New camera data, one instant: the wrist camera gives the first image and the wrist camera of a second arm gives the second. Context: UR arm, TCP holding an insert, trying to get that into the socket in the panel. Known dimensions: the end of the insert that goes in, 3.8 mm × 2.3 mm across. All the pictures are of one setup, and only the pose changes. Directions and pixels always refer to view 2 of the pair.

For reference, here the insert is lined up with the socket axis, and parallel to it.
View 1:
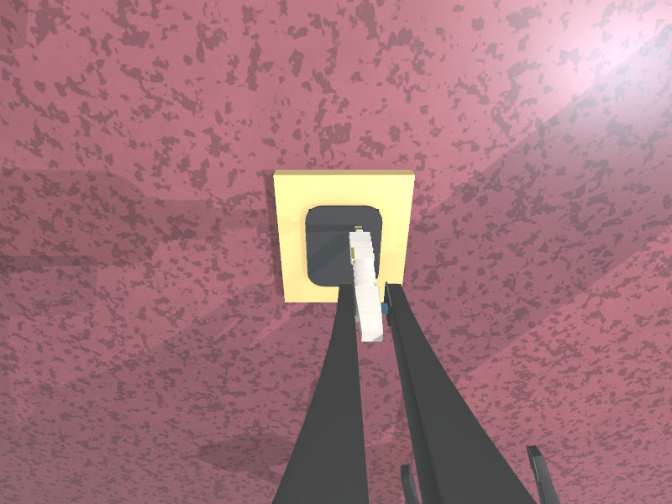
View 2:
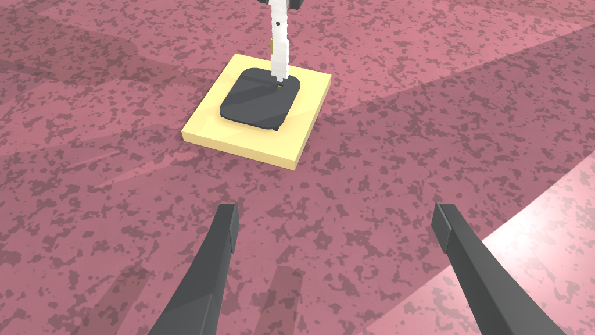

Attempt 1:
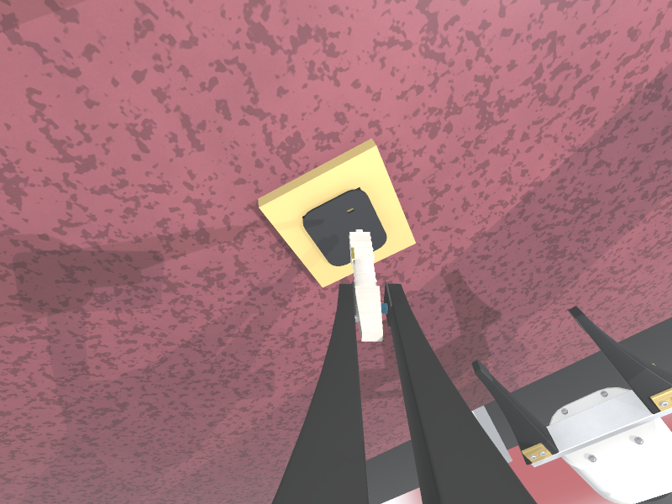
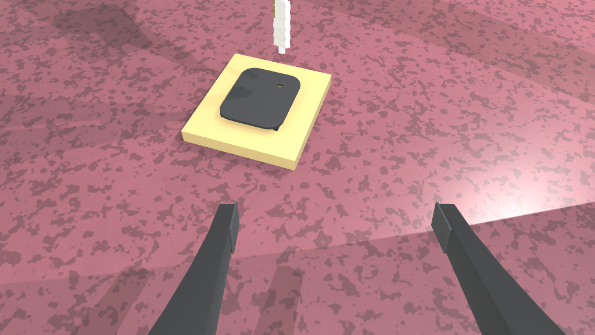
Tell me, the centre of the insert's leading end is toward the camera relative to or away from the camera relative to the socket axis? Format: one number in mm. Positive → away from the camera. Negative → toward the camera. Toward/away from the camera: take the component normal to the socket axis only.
3.2

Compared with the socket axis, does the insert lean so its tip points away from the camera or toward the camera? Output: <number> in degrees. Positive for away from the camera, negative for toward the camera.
-17

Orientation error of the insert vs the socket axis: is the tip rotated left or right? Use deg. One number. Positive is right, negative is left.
0

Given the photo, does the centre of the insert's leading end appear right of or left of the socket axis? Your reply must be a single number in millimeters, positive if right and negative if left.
1.4
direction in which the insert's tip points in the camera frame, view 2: [-0.01, 0.83, 0.56]

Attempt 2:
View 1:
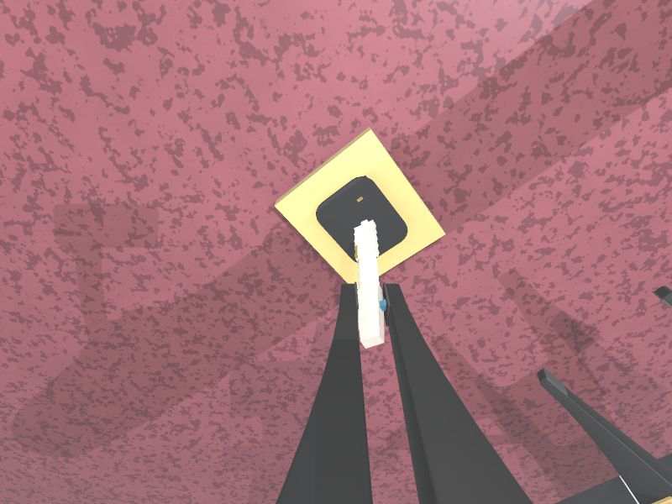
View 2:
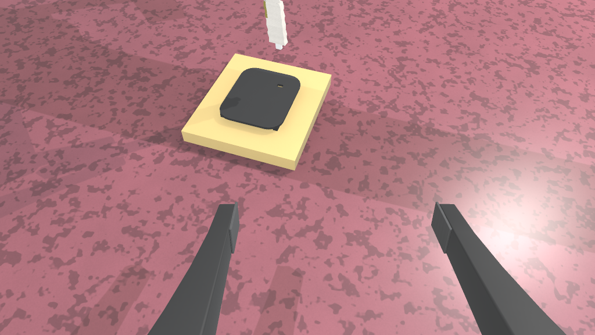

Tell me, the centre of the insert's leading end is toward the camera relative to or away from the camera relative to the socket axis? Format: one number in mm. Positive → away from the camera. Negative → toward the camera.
-1.0

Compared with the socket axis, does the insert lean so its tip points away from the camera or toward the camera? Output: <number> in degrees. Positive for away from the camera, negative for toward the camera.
2

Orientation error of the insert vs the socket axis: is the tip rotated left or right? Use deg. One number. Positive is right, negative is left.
6

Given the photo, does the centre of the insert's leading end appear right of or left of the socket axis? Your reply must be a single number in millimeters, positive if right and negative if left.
-0.2
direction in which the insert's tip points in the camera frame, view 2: [0.08, 0.60, 0.80]

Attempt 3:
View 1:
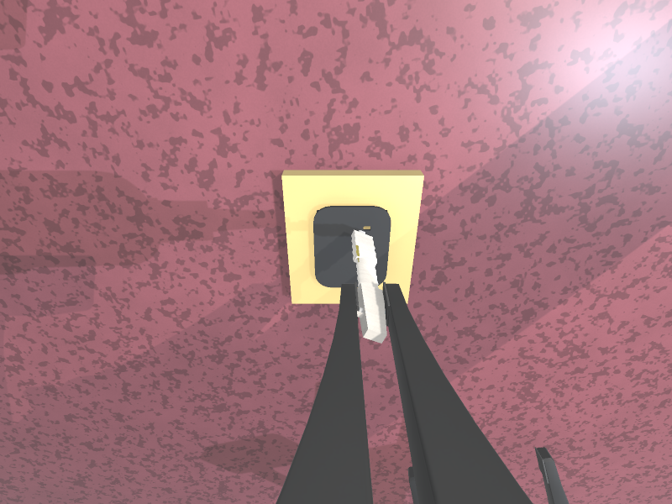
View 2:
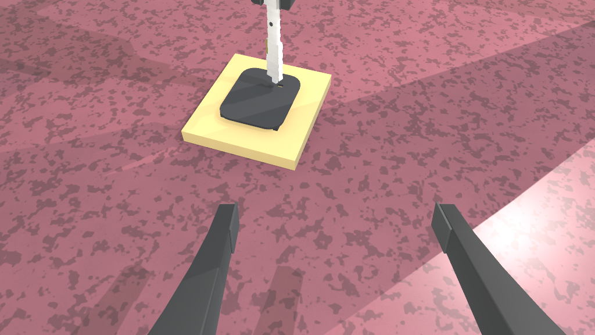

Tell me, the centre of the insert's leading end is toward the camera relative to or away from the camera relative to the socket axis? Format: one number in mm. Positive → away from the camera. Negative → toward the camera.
0.2

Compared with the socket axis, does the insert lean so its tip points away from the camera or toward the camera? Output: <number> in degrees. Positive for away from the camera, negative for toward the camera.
-1

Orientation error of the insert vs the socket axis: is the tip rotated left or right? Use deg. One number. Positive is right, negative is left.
0

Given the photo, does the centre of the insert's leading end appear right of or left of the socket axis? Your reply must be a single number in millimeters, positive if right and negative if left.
-3.3
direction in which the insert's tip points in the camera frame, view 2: [-0.02, 0.64, 0.77]

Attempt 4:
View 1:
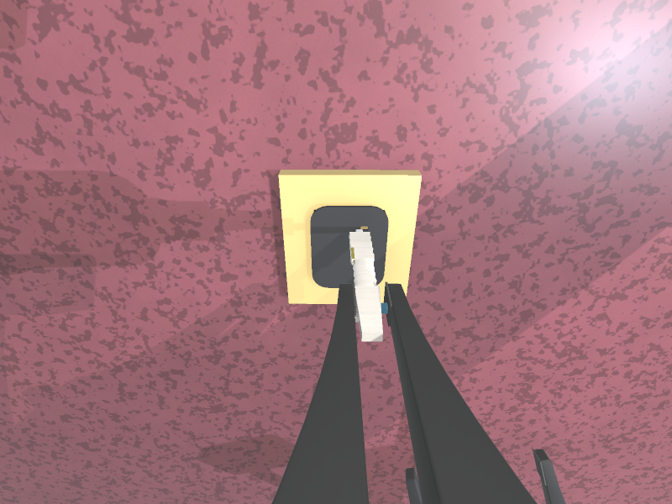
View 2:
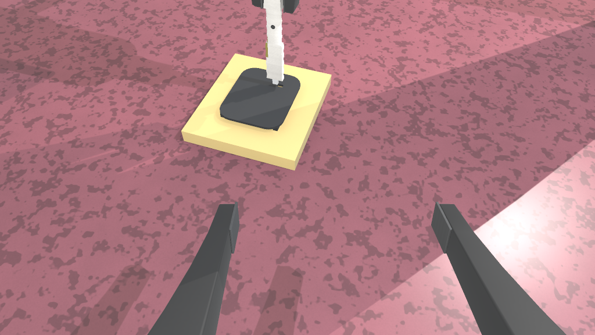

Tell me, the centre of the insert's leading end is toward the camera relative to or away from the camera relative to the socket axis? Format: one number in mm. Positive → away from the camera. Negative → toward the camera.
0.3

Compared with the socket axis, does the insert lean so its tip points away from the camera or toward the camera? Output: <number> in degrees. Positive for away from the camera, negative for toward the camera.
0

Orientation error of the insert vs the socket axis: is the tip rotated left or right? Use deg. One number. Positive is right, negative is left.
0

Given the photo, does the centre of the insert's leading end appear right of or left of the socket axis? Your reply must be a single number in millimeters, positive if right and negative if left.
-3.0
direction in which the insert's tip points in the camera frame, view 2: [-0.02, 0.63, 0.78]
